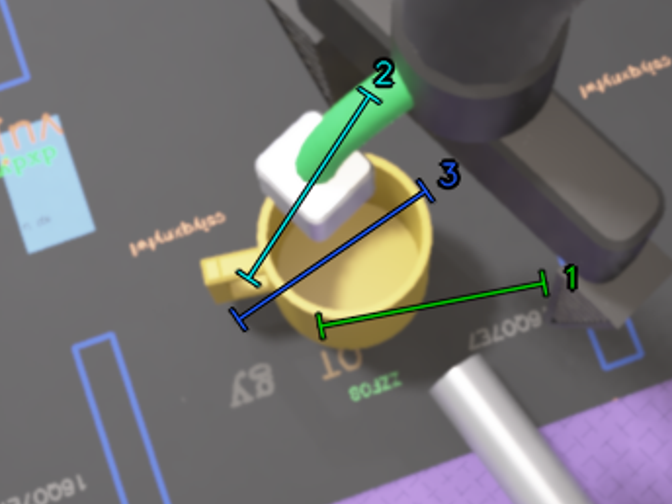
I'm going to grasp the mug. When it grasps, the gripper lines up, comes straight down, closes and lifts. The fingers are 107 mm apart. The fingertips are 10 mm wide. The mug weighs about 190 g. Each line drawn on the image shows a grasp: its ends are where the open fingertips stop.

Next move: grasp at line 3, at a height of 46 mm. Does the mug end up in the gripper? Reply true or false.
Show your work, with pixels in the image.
Open fingertips: (238, 319) and (425, 190)
Way in: clear.
The fingers overlap it by 31 mm from their tips.
Width at the pads: 77 mm
Once gripped, the pads press on it head-on.
Weight: about 190 g
Center of mass: (335, 259), 3 mm horizontally from the middle of where it's gripped
The pads can hold that.
Answer: true
